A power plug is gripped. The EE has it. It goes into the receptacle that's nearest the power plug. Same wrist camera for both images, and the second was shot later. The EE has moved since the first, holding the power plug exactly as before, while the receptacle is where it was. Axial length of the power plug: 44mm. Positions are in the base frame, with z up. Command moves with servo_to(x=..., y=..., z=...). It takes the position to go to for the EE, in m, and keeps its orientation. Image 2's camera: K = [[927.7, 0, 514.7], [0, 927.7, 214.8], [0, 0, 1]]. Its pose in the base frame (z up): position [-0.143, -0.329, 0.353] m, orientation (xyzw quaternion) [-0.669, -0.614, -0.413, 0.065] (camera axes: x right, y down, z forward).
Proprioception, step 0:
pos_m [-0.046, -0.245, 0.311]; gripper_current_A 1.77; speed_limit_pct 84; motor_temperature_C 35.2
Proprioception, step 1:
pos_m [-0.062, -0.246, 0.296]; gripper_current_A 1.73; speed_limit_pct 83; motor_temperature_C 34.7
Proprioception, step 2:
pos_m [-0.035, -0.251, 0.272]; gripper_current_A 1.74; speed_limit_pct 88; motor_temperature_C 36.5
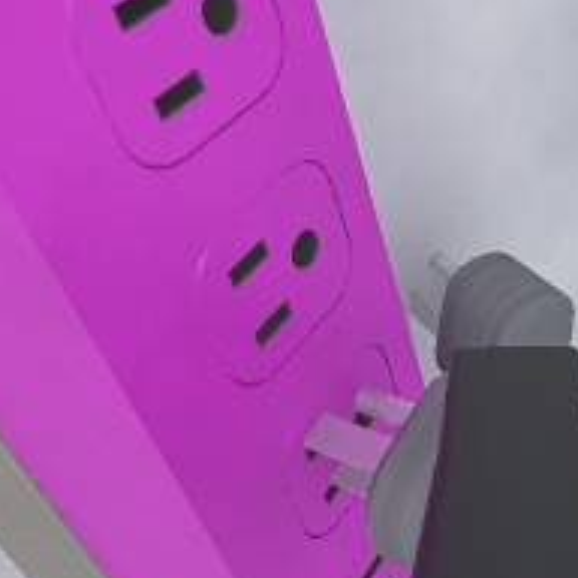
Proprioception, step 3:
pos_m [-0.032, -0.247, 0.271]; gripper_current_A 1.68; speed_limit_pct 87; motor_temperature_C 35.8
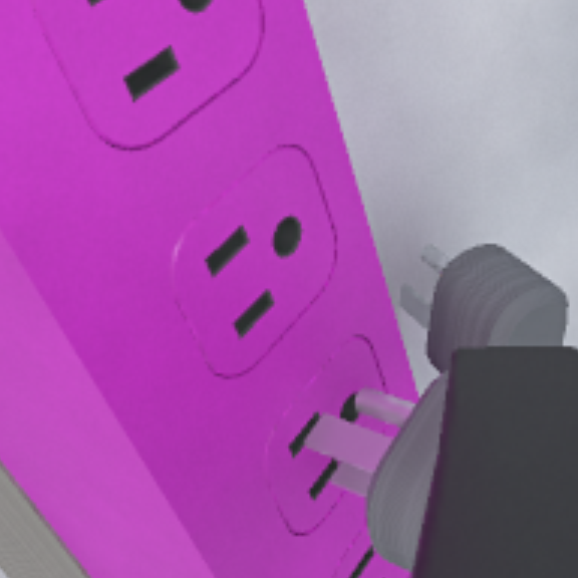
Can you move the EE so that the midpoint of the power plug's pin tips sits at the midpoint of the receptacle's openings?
servo_to(x=-0.031, y=-0.249, z=0.271)

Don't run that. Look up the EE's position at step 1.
[-0.062, -0.246, 0.296]
